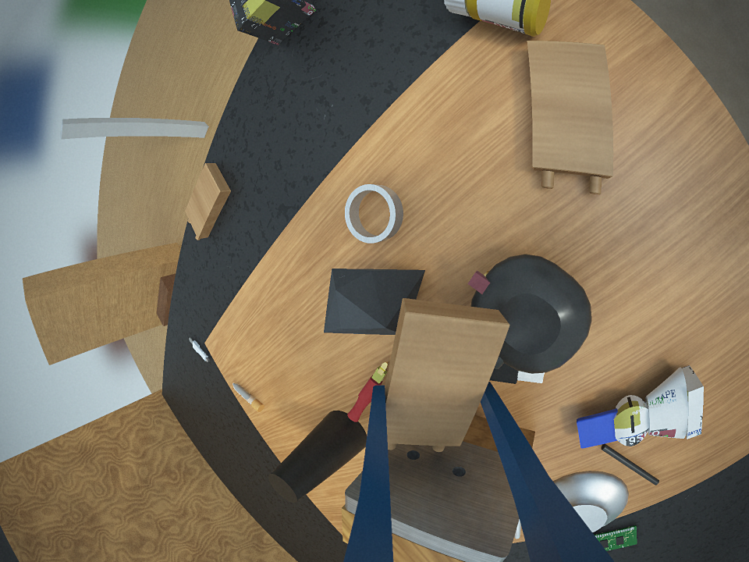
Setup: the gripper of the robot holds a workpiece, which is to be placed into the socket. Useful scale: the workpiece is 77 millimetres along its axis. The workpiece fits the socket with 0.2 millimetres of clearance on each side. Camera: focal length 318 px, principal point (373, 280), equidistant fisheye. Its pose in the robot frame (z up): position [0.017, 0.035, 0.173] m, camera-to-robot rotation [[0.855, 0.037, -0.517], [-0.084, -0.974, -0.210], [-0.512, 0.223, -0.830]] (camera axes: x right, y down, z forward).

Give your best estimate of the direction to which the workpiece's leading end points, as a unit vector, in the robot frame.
[-0.27, -0.96, -0.01]
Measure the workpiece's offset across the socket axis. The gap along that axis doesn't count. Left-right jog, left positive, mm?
-12 mm
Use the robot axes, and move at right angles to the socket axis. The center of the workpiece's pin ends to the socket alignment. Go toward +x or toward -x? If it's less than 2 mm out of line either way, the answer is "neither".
+x
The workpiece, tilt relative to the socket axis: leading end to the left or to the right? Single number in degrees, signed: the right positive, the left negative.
-6.5
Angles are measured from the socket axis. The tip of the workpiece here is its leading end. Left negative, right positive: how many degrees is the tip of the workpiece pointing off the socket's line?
-6.5°
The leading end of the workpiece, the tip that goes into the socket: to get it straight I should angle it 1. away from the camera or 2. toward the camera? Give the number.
2
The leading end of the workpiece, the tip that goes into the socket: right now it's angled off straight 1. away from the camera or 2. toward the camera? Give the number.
1
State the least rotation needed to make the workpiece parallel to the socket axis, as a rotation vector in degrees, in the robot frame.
[-1, 0, 7]
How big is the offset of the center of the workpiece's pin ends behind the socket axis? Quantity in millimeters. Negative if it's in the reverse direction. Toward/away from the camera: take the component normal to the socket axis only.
5
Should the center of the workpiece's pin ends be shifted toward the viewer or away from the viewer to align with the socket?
toward
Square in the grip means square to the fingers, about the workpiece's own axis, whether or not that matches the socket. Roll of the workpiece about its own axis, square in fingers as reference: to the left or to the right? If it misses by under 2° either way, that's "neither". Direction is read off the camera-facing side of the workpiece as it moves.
neither
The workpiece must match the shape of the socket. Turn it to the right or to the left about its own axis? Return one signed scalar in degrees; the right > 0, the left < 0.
-30.9
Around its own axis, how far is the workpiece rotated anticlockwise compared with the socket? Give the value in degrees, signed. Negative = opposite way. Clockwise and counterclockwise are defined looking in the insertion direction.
30.9
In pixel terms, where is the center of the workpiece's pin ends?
(414, 447)
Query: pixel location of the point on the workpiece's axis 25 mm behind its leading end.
(426, 413)
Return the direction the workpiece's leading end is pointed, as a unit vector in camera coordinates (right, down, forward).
[-0.14, 0.93, 0.35]
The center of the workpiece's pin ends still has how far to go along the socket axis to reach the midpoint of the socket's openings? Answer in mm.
4 mm
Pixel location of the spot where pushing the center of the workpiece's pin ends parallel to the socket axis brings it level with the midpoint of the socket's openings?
(413, 452)
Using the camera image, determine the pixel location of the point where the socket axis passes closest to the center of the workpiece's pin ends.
(437, 458)
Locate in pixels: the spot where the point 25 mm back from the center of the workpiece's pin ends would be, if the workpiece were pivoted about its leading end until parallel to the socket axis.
(420, 410)
